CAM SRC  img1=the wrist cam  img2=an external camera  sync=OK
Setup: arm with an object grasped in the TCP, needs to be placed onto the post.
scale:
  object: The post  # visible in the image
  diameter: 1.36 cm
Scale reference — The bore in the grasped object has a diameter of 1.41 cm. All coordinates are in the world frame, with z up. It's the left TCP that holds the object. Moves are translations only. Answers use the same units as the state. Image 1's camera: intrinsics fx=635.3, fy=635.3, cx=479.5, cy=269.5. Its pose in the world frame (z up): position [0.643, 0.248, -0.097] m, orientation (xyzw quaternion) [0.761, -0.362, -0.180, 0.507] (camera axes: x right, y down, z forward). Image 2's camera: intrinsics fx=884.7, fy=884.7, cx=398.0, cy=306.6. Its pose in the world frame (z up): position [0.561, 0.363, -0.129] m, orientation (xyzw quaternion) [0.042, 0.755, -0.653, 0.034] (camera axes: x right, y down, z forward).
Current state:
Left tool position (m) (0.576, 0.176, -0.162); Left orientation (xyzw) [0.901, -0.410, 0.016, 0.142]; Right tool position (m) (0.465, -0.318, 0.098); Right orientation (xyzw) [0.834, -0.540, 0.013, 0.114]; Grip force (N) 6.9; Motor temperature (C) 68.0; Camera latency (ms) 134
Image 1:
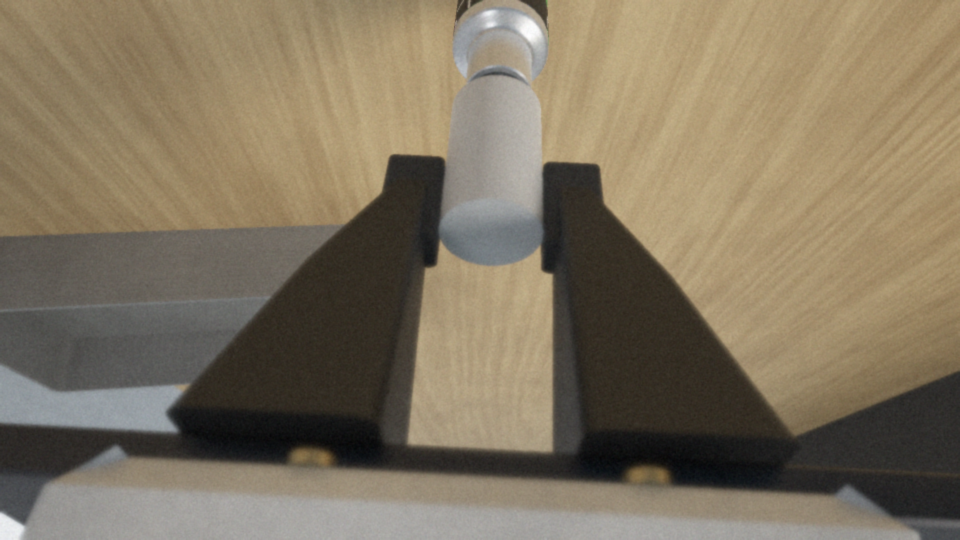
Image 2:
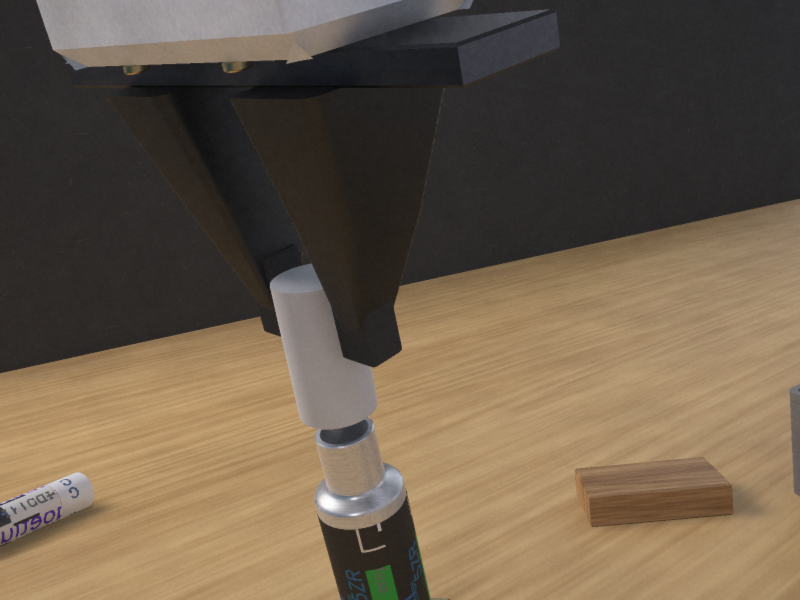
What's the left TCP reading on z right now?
-0.162 m
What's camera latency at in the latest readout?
134 ms
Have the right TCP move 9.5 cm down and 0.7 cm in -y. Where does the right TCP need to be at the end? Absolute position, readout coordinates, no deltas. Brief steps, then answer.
Now at (0.465, -0.318, 0.098)
Move by (0.000, -0.007, -0.095)
x: 0.465 + 0.000 = 0.465
y: -0.318 - 0.007 = -0.325
z: 0.098 - 0.095 = 0.003
Answer: (0.465, -0.325, 0.003)
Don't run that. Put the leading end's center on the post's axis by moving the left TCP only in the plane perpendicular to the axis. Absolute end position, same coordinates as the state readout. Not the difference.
(0.576, 0.176, -0.162)
